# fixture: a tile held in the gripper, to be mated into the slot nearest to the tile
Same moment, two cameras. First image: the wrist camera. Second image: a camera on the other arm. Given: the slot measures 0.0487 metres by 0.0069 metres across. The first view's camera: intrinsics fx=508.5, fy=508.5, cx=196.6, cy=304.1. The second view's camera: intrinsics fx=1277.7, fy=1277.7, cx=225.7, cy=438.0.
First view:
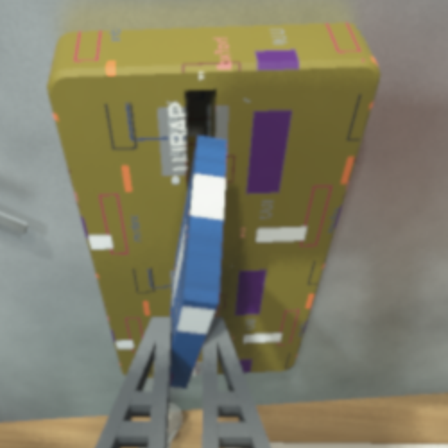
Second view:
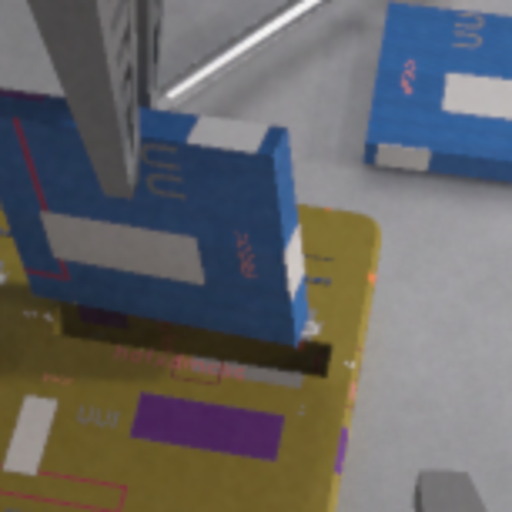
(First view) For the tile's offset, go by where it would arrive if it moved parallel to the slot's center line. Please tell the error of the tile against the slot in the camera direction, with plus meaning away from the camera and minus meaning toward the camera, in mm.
+3.7 mm

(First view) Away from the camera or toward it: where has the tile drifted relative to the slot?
Away from it

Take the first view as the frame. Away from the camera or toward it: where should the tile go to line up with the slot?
Toward it

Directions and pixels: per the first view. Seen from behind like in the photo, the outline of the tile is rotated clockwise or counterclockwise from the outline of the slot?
clockwise

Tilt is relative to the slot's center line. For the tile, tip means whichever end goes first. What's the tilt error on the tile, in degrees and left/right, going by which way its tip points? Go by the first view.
7° right

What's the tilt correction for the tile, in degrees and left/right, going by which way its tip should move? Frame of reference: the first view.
7° left

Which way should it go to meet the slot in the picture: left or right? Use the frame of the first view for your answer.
Right

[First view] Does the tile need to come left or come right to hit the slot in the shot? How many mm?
Right, 1.5 mm

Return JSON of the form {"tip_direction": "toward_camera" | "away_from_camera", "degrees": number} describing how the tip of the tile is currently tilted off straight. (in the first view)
{"tip_direction": "toward_camera", "degrees": 8}

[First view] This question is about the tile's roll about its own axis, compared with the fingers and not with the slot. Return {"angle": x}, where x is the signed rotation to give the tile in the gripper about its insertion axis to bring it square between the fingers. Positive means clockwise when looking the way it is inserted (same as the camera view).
{"angle": -8}

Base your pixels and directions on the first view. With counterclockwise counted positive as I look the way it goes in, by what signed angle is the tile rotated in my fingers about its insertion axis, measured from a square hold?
-8°

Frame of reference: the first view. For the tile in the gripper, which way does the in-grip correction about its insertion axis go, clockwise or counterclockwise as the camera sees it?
counterclockwise
